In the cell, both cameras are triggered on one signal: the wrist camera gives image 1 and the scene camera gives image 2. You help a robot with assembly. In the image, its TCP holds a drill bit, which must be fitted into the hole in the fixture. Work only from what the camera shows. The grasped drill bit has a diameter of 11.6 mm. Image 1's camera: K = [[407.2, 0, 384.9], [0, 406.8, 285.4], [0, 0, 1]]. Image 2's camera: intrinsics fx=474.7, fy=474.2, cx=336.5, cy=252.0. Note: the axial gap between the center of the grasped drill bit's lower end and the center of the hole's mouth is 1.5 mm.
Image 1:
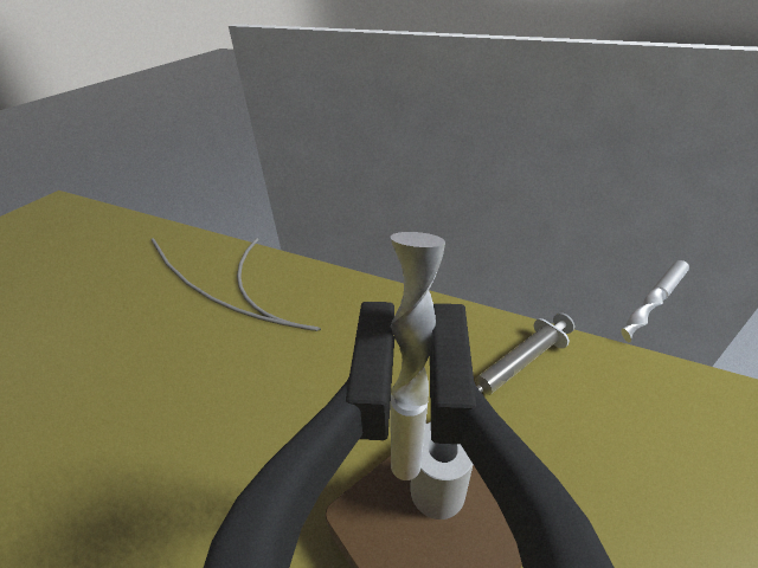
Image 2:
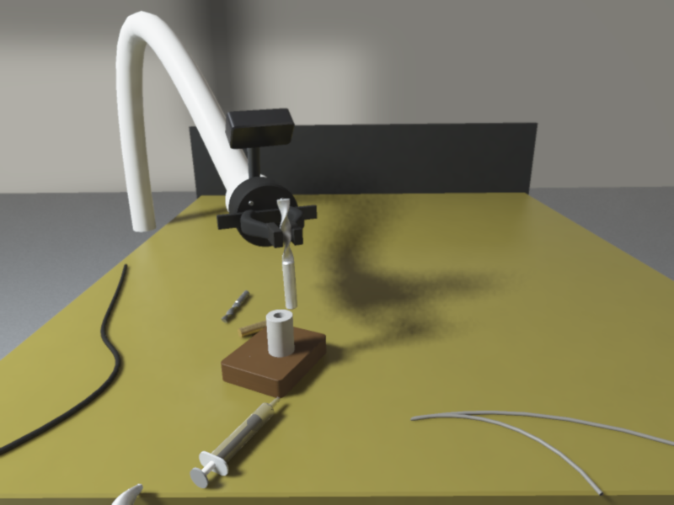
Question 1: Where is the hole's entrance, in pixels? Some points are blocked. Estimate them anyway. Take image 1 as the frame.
[443, 448]
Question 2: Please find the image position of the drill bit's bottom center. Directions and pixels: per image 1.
[405, 466]
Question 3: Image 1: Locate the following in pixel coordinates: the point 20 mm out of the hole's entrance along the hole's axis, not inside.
[446, 421]
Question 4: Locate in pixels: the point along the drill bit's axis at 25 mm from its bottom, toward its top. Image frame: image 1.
[407, 434]
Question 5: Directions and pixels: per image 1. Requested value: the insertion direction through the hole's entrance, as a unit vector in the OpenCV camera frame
[0.03, 0.76, 0.65]
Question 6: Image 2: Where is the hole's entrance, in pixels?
[279, 315]
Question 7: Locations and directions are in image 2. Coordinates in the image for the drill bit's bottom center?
[291, 307]
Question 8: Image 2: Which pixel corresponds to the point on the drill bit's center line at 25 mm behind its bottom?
[289, 283]
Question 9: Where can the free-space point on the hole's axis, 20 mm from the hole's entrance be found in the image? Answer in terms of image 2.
[278, 296]
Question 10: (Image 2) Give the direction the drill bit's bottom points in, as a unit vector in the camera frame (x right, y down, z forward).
[0.04, 0.95, 0.31]
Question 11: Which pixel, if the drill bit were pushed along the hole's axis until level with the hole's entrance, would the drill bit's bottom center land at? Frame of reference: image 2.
[291, 308]
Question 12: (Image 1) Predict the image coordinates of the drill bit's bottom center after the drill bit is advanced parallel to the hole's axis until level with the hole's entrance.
[405, 468]
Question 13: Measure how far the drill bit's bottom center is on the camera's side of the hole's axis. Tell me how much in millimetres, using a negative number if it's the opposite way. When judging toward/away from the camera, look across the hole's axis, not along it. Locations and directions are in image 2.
-12
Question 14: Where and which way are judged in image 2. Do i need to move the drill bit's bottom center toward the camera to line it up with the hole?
Yes
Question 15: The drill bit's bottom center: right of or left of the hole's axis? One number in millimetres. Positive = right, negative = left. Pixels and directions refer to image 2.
+12
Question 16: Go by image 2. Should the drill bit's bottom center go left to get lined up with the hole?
Yes
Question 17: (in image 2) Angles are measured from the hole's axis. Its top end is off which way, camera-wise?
Away from the camera.
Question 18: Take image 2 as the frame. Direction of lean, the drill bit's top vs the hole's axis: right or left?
Left
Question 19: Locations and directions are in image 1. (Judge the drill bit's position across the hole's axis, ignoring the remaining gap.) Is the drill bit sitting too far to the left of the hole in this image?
Yes
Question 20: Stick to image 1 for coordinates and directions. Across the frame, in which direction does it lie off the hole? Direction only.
left
